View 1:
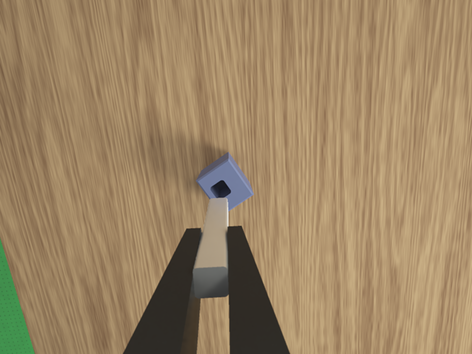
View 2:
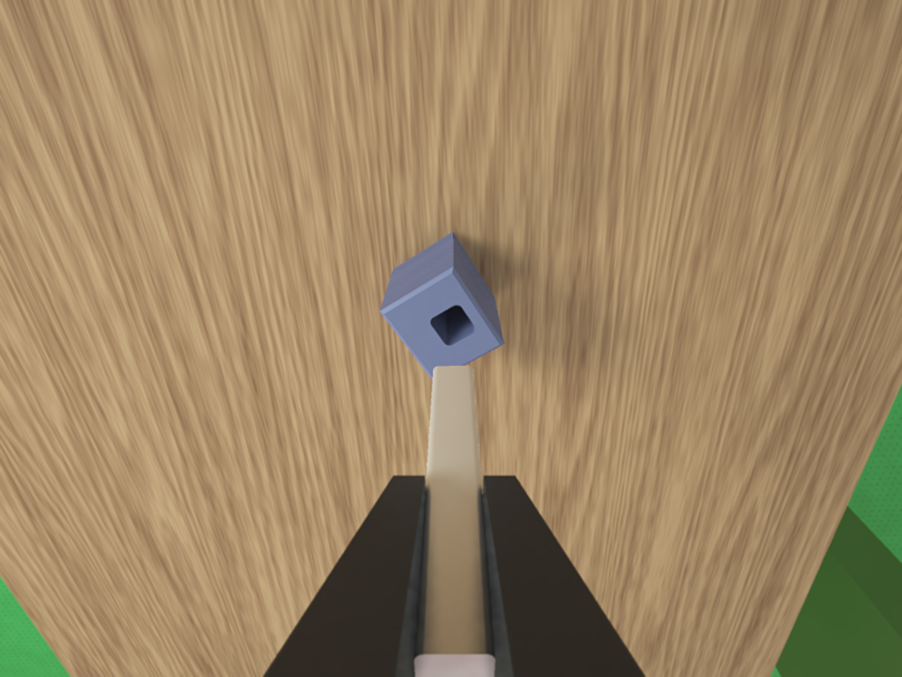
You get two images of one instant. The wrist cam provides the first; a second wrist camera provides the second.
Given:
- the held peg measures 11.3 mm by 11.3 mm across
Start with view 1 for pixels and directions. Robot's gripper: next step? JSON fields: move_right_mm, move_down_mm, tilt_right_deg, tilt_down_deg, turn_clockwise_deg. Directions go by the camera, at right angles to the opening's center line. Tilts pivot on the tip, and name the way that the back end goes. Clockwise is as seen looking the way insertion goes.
{"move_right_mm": 0.1, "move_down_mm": -0.4, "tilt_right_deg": 0, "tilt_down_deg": 0, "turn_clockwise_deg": -32}
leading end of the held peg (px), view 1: (218, 206)
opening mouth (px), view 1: (220, 190)
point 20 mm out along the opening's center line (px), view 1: (219, 197)
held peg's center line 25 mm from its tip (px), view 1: (217, 221)
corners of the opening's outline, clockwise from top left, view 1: (209, 188), (222, 178), (232, 192), (218, 201)
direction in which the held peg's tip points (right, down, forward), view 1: [-0.04, -0.21, 0.98]
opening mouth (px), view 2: (452, 325)
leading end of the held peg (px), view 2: (453, 383)
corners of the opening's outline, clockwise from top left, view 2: (427, 320), (458, 302), (477, 330), (447, 347)
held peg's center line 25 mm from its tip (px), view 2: (453, 438)
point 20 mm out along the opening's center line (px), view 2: (452, 352)
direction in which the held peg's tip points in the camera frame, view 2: [0.00, -0.46, 0.89]
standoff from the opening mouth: 39 mm
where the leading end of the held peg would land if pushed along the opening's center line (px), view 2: (453, 324)
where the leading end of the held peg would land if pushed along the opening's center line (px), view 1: (220, 190)
